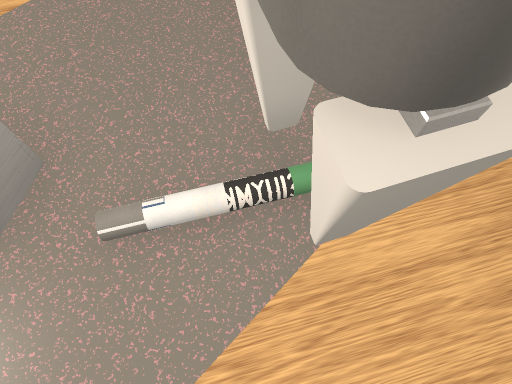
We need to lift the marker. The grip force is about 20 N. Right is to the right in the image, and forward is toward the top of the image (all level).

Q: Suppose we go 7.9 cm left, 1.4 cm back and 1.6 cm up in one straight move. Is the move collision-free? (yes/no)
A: yes
